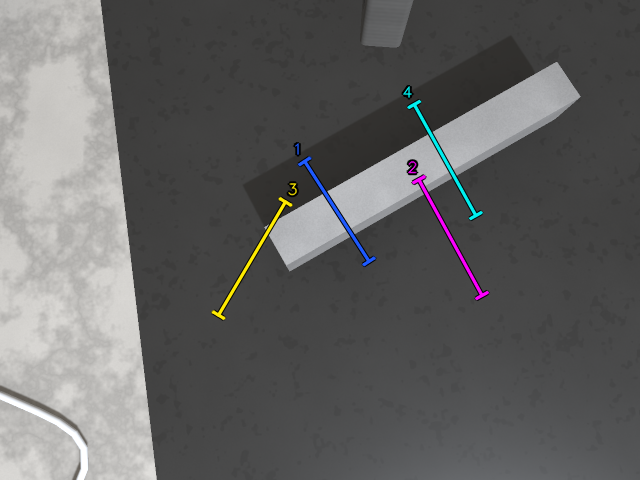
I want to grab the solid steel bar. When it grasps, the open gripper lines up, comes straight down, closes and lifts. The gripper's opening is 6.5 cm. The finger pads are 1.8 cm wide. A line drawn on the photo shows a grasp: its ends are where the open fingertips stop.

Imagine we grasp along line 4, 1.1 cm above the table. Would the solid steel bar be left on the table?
No.
